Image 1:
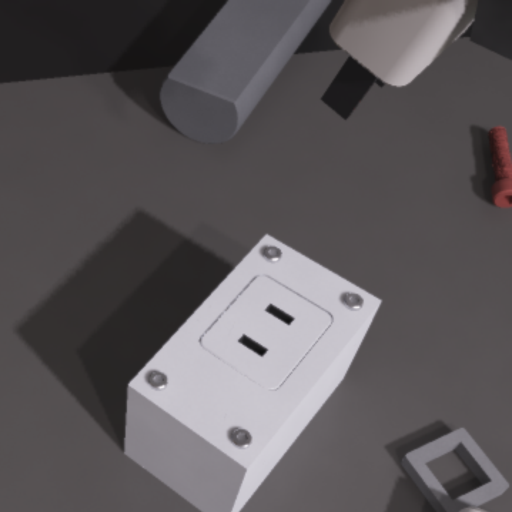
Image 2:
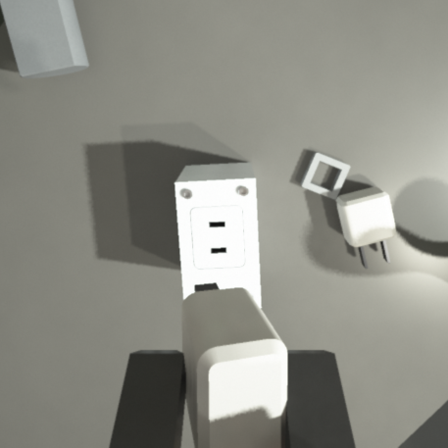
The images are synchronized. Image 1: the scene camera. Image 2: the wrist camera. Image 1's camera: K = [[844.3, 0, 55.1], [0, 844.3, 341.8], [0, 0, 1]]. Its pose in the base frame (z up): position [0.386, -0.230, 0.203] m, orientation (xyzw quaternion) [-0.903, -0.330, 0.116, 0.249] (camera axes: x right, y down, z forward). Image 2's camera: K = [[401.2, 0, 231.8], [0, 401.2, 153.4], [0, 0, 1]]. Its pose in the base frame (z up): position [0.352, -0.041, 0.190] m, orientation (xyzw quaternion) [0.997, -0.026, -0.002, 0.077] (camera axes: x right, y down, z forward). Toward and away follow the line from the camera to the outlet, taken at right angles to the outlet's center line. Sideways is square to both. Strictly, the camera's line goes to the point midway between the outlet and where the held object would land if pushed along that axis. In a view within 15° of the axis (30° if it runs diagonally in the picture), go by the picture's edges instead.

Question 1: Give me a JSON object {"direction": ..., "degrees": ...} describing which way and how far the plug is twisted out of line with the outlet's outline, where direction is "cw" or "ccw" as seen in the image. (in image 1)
{"direction": "cw", "degrees": 3}
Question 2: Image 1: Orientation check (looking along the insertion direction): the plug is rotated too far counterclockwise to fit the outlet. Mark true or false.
False
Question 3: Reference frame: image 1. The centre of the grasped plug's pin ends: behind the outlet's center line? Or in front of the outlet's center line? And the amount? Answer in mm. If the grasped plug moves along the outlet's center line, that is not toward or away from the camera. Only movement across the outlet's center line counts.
8 mm behind
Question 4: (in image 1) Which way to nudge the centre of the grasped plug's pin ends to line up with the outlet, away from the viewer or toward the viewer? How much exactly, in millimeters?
8 mm toward
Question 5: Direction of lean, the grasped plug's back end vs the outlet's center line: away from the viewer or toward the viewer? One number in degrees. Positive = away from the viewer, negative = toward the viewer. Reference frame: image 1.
-3
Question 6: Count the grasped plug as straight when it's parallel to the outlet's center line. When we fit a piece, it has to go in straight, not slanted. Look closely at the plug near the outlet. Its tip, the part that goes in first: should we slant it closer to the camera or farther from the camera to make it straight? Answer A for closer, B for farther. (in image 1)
A
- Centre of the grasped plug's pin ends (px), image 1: (352, 92)
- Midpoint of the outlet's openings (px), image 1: (266, 329)
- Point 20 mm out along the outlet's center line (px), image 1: (279, 285)
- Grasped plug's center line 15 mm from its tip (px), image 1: (392, 36)
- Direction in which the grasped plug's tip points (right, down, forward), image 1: [-0.16, 0.40, 0.90]
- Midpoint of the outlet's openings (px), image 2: (217, 237)
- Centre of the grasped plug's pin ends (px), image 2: (205, 307)
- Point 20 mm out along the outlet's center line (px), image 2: (216, 254)
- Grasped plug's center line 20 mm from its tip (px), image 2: (220, 348)
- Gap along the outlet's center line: 75 mm
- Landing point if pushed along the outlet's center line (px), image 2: (216, 221)
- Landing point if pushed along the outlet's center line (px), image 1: (282, 309)
